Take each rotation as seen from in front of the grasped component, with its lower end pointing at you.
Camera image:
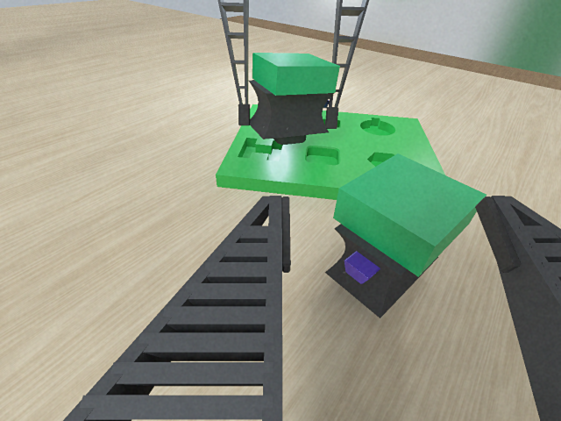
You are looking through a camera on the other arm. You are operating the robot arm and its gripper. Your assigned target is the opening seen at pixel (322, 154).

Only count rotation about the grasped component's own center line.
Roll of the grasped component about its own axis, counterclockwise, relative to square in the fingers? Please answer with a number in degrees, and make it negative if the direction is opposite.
-26
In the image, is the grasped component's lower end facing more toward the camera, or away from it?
Away
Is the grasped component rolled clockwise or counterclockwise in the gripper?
Clockwise
